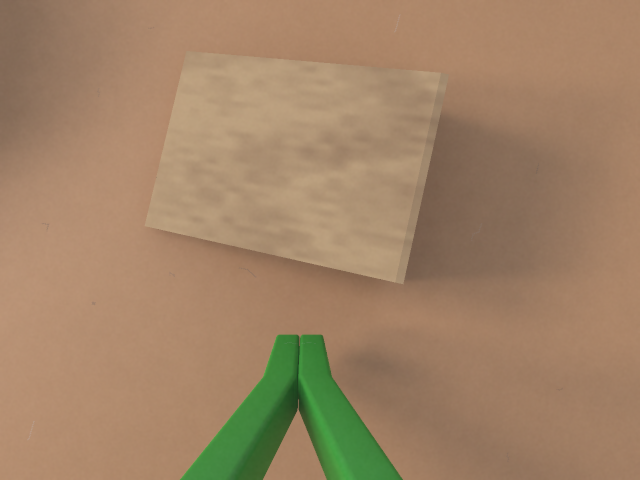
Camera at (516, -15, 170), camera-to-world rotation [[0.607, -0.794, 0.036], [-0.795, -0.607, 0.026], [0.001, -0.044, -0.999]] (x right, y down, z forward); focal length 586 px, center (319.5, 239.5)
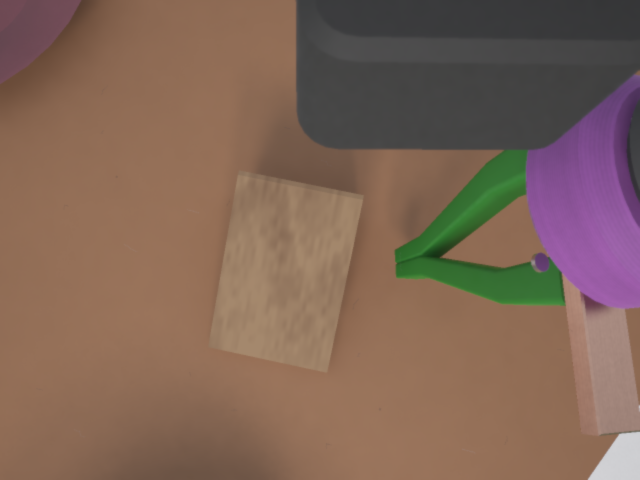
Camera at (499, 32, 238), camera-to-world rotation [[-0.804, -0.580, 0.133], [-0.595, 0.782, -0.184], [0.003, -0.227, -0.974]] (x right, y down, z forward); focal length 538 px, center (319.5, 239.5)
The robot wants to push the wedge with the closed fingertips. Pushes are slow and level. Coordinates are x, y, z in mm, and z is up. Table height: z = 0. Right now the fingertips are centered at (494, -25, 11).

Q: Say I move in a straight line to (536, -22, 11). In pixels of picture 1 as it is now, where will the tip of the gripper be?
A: (385, 221)

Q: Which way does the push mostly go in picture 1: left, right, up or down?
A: up

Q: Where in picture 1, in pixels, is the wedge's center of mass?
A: (320, 168)

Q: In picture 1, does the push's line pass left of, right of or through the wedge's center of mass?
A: Right of it

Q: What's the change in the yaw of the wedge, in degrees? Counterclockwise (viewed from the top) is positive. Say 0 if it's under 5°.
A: 24
